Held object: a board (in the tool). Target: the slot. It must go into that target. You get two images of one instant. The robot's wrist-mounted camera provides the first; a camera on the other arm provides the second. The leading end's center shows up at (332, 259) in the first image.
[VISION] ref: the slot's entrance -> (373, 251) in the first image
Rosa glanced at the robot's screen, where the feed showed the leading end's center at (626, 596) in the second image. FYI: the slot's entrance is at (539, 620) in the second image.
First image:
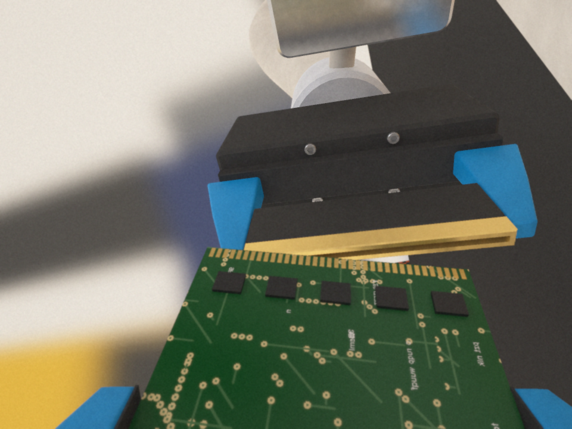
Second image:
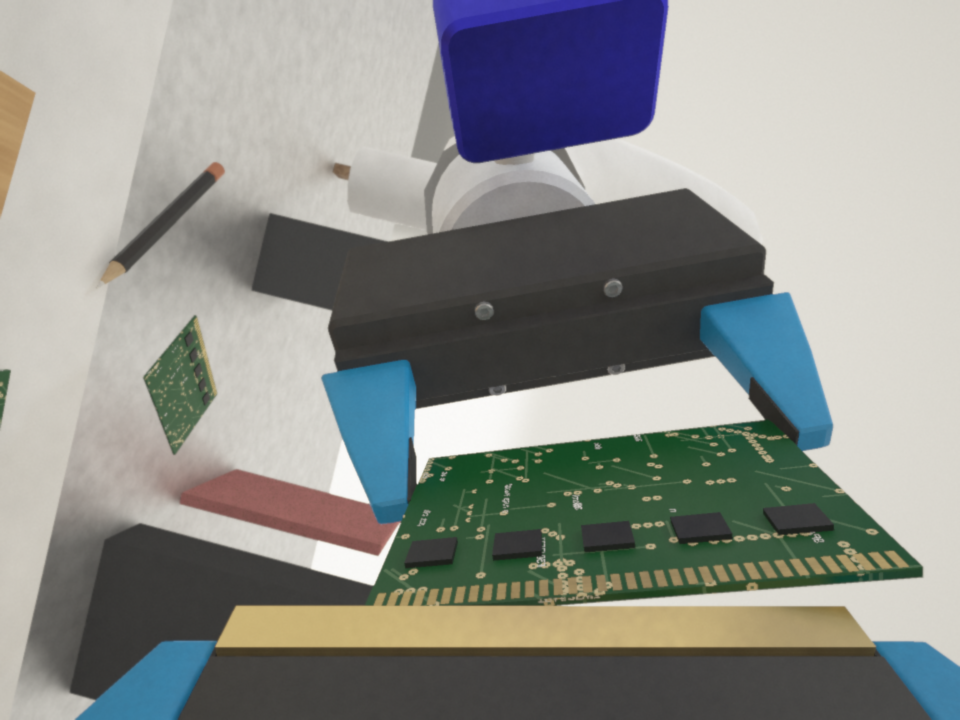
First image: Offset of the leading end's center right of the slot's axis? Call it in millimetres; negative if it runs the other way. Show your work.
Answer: Leading end at (332, 259), slot at (373, 251)
Gap along the axis ≈ 3.0 mm
Pushed straight in, it lands at (332, 252)
Its miss has a component of 41.1 px left
Scale that way ≈ 3.46 px/mm
Offset = 41.1 / 3.46 = 11.9 mm
So: -11.9
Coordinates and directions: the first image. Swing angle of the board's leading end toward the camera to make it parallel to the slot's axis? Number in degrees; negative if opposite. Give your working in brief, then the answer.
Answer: Leading end at (332, 259)
30 mm back along its center line: (328, 355)
If it were straight, that would be at (340, 346)
The difference has a component of 9.2 px away from the camera
At about 3.02 px/mm, that's 9.2 / 3.02 = 3.0 mm
Its back end leans asin(3.0 / 30) = 6° that way, so its leading end points toward the camera
So: -6
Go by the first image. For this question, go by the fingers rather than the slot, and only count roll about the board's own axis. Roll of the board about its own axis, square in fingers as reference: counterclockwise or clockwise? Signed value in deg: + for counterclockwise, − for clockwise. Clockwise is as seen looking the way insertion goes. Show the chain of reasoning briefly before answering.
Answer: Across its leading end, its midline runs from (213, 248) to (461, 270)
Square in the fingers, that would run from (212, 247) to (461, 271)
So it's rolled about 1° counterclockwise
So: 1
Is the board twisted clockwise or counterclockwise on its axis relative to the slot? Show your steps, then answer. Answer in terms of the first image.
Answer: Across its leading end, its midline runs from (213, 248) to (461, 270)
Matched to the slot, that would run from (217, 262) to (466, 255)
So it's rolled about 10° clockwise
So: Clockwise
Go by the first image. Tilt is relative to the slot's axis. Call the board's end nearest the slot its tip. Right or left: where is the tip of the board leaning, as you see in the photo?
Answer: right
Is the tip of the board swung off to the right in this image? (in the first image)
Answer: Yes.
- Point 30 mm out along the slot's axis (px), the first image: (394, 334)
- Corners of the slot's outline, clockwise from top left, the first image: (252, 260), (505, 236), (504, 242), (254, 265)
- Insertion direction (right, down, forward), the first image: [0.06, -0.52, 0.85]
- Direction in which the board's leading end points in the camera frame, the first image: [0.13, -0.62, 0.77]
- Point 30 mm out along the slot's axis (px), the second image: (523, 491)
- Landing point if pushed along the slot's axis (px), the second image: (632, 613)
